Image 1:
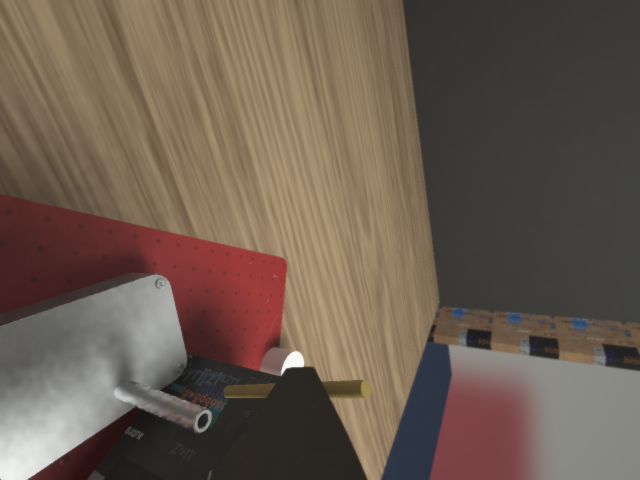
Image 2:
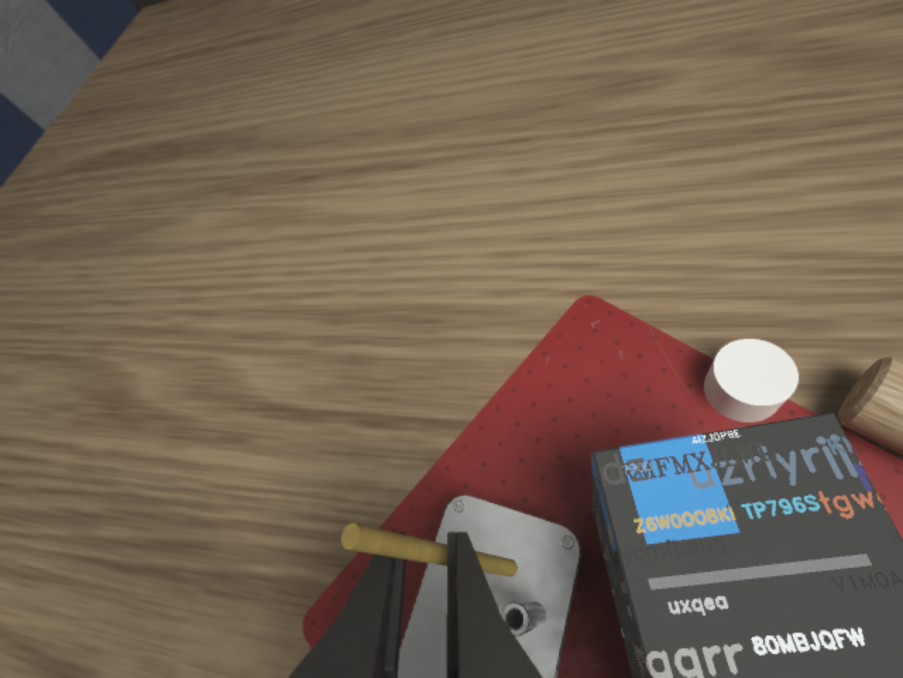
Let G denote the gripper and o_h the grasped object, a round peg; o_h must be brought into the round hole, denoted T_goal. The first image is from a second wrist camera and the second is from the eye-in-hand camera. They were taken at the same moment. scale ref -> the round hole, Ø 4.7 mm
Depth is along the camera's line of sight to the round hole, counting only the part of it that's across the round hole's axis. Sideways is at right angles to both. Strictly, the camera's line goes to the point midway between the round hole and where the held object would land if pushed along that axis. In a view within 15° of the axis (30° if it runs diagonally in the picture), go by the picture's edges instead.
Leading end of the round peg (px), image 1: (228, 391)
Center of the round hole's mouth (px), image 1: (203, 420)
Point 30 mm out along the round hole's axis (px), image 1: (267, 446)
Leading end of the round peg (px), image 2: (510, 567)
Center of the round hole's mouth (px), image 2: (514, 618)
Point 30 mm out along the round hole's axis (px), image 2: (495, 623)
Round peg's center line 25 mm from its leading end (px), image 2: (463, 558)
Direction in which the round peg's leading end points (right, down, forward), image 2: [0.54, 0.44, 0.72]
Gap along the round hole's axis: 1.7 mm
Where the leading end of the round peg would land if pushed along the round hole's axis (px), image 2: (511, 568)
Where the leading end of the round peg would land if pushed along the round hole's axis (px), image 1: (225, 390)
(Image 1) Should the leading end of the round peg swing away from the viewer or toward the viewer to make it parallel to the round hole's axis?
Toward
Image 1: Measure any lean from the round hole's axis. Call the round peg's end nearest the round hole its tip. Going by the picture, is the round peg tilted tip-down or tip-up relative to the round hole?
tip-down
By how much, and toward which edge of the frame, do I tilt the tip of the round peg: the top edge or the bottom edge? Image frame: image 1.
8° toward the top edge
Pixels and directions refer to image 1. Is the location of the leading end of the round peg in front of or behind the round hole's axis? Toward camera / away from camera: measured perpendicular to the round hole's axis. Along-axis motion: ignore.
Behind
